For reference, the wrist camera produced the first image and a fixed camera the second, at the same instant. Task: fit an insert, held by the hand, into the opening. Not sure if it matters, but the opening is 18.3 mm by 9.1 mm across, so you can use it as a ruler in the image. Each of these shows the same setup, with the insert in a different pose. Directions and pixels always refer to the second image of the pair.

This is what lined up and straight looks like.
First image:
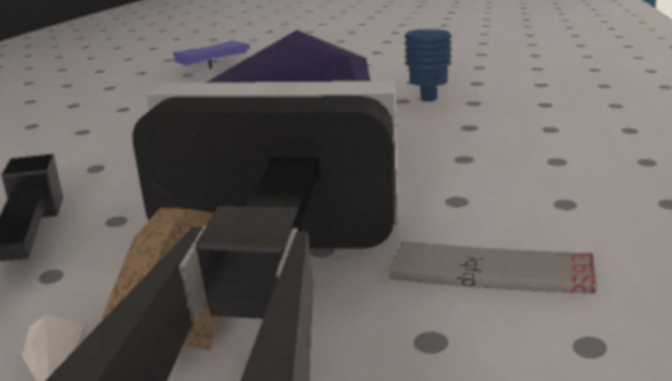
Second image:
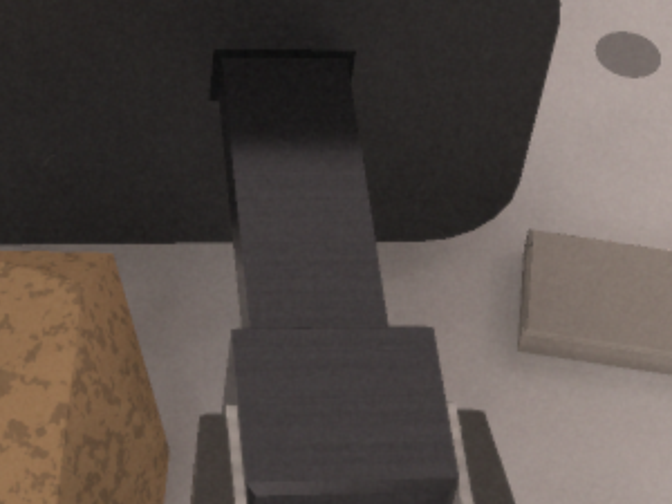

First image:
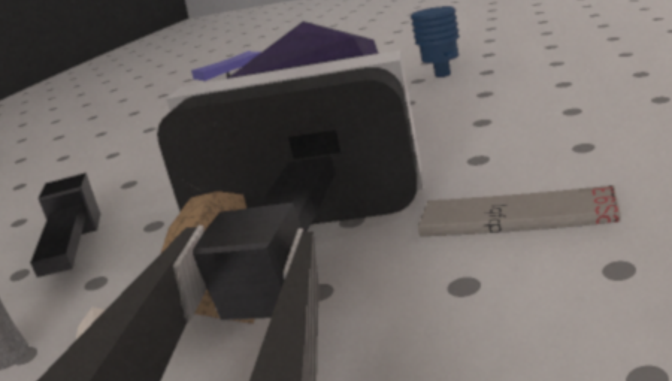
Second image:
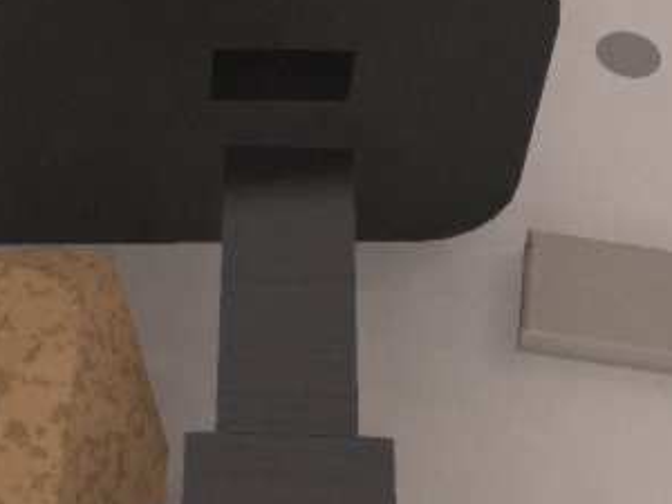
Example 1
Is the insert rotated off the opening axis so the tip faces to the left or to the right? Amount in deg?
6° right

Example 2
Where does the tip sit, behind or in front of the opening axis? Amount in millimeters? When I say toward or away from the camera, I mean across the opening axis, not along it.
3.9 mm behind

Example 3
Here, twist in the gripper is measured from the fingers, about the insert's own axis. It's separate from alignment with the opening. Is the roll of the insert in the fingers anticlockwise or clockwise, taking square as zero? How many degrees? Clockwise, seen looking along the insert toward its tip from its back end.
12° anticlockwise

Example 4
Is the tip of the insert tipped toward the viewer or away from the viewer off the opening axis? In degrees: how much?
1° away
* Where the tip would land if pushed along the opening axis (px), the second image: (279, 97)

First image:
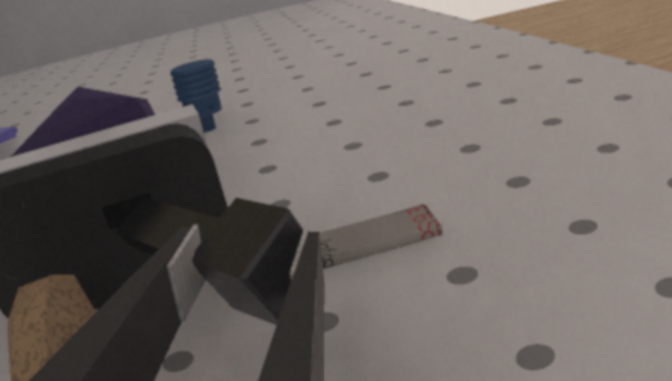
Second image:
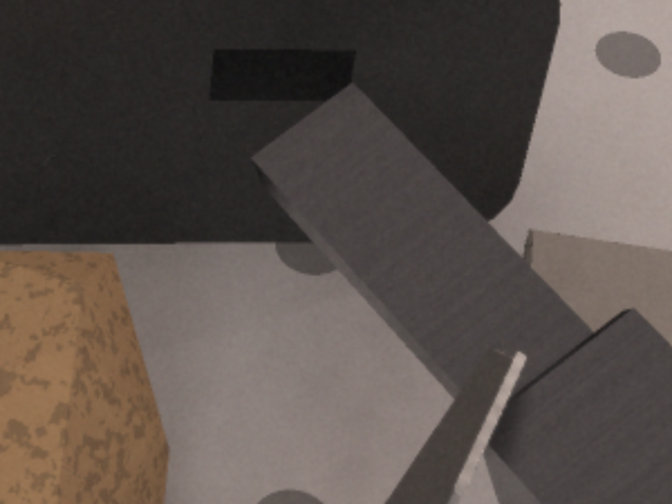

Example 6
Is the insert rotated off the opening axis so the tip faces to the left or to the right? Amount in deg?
29° left

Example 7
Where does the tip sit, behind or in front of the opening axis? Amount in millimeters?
0.5 mm behind

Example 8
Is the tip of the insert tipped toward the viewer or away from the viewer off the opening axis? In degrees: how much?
6° toward
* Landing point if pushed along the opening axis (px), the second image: (299, 75)

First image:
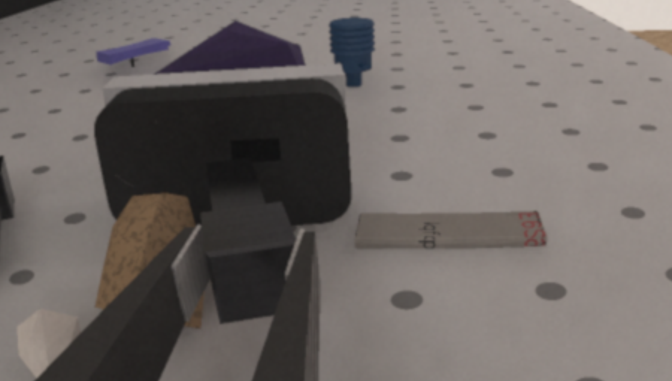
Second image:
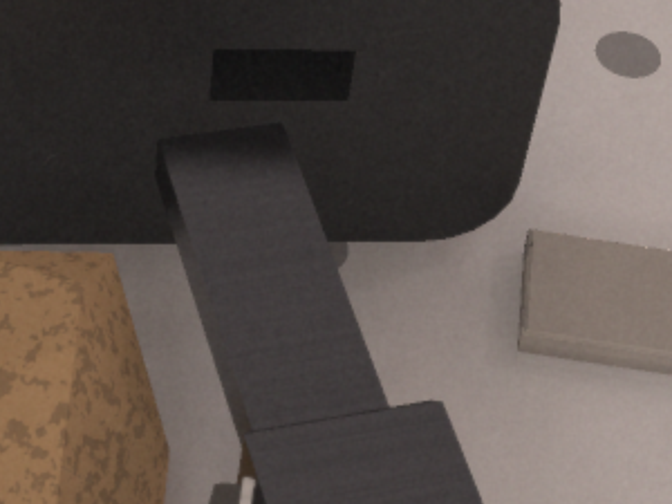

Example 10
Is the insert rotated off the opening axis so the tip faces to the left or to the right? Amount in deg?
10° left

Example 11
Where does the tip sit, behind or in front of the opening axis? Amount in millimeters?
0.3 mm behind

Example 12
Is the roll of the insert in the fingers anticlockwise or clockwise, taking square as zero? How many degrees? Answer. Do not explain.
1° clockwise

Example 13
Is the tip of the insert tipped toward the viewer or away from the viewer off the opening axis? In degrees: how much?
2° toward
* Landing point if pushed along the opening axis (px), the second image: (212, 84)
